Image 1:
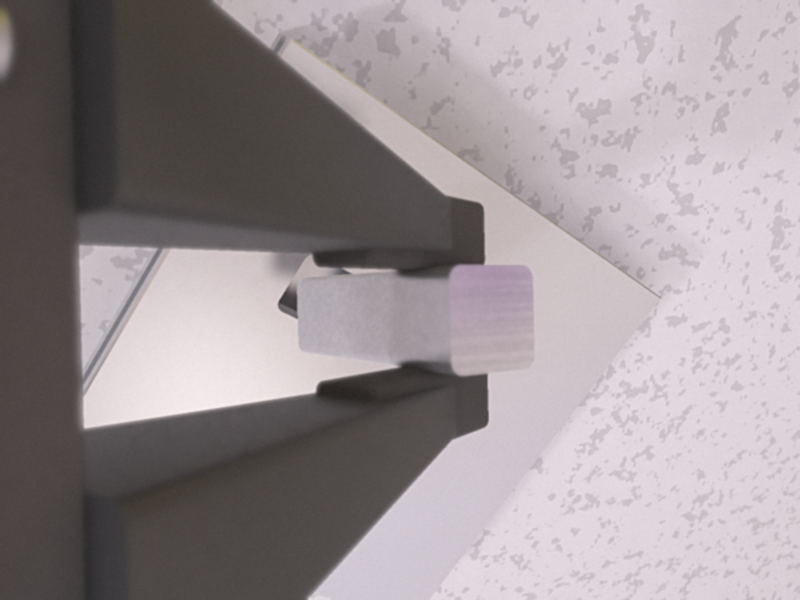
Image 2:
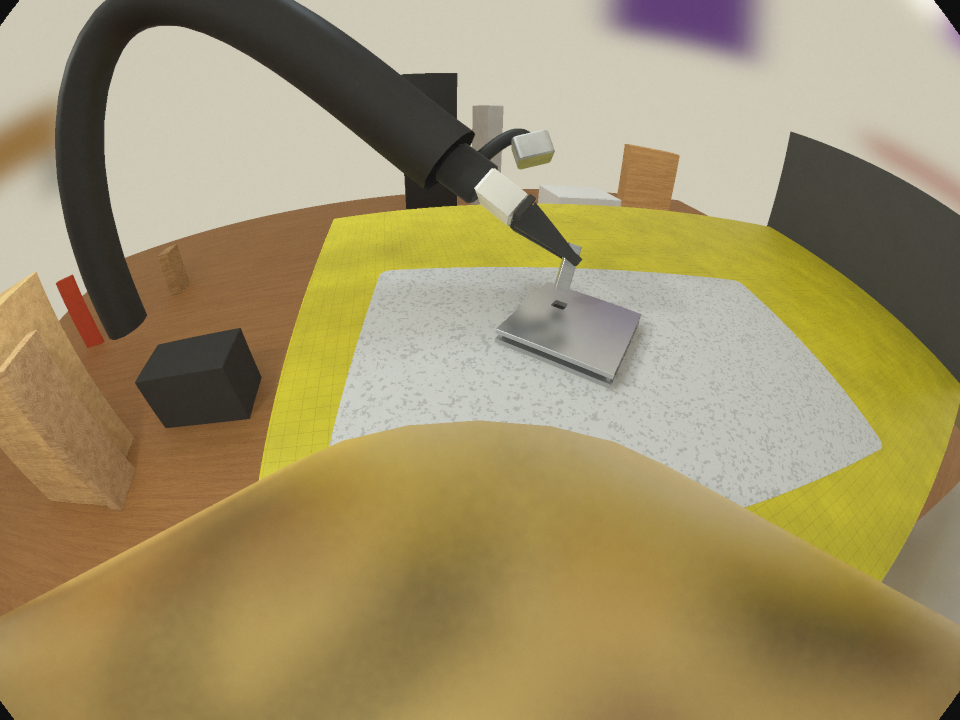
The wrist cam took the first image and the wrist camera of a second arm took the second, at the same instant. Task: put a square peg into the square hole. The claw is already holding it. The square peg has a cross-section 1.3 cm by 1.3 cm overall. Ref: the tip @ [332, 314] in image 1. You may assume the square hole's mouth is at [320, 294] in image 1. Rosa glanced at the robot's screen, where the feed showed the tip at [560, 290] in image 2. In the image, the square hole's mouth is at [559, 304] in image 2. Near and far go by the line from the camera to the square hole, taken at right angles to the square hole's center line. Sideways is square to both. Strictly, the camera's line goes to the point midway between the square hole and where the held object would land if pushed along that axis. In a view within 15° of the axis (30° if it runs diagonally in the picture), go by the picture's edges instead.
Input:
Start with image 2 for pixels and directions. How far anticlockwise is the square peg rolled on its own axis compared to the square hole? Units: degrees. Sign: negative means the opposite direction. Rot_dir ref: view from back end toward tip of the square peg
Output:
26

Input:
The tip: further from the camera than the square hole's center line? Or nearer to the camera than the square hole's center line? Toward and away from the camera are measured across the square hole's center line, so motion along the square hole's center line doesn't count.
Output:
further

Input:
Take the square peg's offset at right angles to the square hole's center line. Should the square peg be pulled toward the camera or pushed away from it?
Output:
pulled

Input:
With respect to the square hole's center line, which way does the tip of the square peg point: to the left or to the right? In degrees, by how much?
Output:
left, 8 degrees

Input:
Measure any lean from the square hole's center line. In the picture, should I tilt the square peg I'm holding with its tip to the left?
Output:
No

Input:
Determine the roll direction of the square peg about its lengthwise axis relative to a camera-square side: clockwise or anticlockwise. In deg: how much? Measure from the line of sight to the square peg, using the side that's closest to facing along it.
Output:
Unclear from this view: somewhere between 4 degrees anticlockwise and 37 degrees anticlockwise. A closer look or another angle would help.

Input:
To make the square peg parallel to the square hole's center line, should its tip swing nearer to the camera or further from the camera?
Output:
further

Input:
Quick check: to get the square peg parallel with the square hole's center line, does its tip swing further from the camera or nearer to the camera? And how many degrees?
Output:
further, 26 degrees

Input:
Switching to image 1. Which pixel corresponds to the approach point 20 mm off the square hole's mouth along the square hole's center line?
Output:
[344, 341]

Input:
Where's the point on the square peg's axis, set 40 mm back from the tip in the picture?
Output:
[472, 318]

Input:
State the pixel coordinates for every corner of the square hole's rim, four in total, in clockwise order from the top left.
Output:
[310, 251], [366, 281], [330, 335], [273, 308]

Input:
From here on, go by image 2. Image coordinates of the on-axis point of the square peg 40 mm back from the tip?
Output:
[572, 249]

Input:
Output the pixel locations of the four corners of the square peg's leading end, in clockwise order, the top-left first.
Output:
[552, 287], [565, 292], [568, 293], [554, 288]

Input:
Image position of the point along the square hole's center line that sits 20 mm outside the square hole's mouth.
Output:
[562, 285]

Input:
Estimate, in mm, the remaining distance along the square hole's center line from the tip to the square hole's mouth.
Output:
13.9 mm

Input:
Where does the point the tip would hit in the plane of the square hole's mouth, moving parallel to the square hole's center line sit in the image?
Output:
[558, 303]

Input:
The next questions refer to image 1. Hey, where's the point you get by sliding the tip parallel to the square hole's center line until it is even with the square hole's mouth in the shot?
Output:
[316, 283]
